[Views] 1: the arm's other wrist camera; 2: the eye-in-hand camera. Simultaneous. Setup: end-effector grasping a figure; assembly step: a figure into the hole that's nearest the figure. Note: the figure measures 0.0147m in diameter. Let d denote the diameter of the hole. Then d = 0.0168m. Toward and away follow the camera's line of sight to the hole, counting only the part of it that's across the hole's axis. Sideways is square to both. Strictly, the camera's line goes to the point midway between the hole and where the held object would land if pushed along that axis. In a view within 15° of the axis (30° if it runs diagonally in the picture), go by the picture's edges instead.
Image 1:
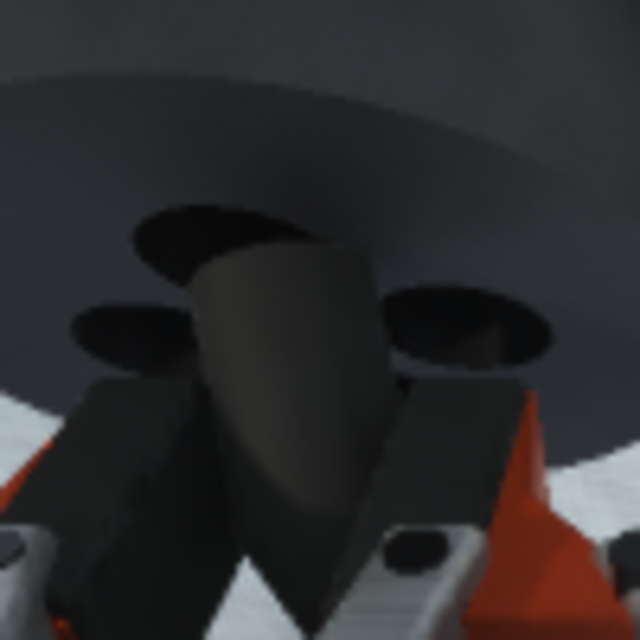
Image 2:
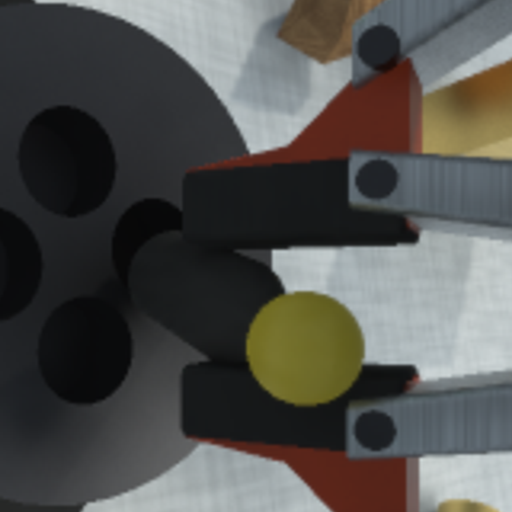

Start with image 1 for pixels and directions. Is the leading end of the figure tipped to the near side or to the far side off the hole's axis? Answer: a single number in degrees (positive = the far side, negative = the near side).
-3

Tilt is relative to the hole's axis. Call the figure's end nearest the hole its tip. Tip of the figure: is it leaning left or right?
Left.

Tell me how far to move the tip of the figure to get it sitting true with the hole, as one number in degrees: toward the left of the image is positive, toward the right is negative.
-17°

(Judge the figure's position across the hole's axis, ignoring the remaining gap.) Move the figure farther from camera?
Yes

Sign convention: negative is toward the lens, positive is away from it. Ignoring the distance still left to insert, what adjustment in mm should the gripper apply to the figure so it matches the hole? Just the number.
3

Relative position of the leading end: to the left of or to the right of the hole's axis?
Right

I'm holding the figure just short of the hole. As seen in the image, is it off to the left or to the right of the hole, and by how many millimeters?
To the right, 3 mm
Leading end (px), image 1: [281, 275]
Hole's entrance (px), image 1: [239, 259]
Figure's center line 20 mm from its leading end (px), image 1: [326, 501]
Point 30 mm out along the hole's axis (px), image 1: [185, 596]
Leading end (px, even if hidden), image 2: [169, 275]
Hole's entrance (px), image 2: [155, 249]
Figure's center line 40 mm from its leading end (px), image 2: [318, 355]
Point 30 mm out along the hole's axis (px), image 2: [289, 236]
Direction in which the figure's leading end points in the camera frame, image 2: [-0.34, -0.26, 0.90]
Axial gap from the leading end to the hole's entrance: 2 mm
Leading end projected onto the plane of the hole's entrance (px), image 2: [161, 276]
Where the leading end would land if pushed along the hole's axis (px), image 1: [284, 252]

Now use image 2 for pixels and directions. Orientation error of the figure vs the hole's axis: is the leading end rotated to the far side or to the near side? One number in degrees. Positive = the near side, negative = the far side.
-11

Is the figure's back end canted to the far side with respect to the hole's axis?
No
